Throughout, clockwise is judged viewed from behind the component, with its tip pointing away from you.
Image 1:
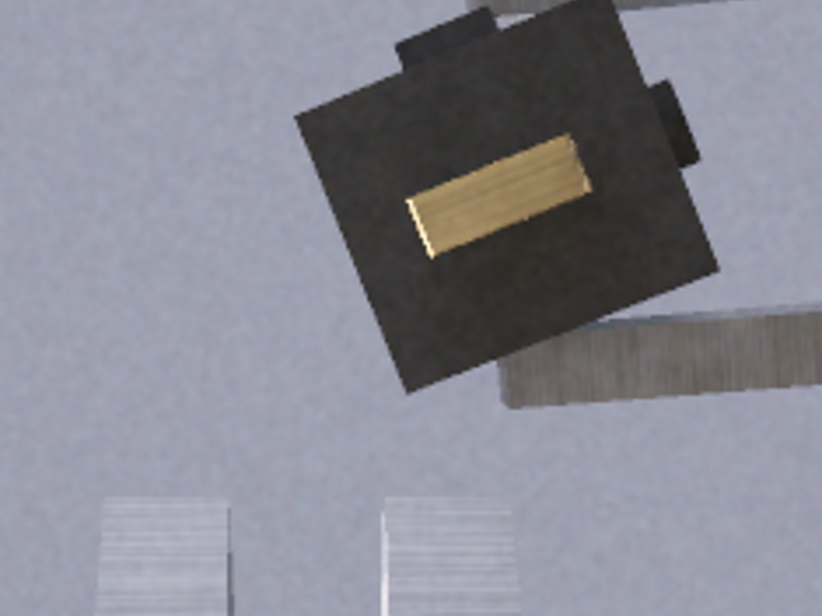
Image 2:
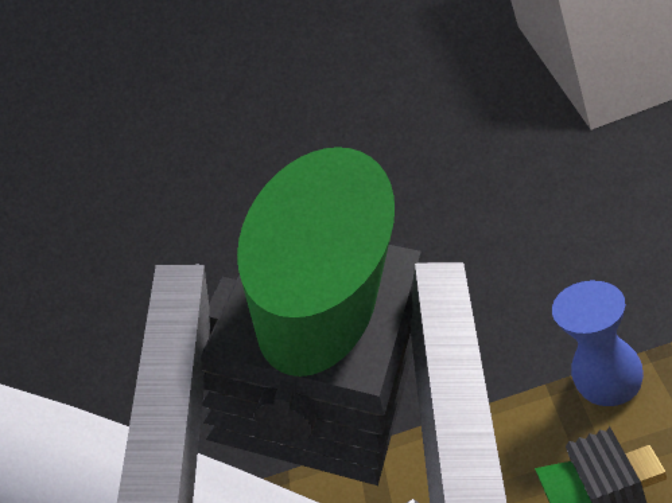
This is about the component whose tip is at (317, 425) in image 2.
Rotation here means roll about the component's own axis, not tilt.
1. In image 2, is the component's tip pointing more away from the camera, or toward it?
Away
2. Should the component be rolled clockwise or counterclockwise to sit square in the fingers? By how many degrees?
Counterclockwise, 17°
